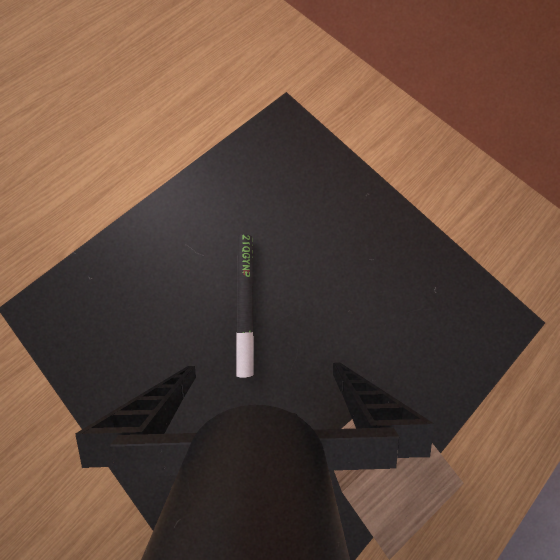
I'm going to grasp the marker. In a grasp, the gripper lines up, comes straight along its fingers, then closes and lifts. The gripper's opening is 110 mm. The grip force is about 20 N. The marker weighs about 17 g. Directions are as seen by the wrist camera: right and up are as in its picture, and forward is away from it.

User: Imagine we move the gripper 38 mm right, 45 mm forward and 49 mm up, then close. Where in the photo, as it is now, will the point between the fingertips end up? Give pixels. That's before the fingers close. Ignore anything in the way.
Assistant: (305, 302)

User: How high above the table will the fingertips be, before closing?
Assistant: 10 mm

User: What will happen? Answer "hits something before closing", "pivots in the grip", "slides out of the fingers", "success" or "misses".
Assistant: hits something before closing
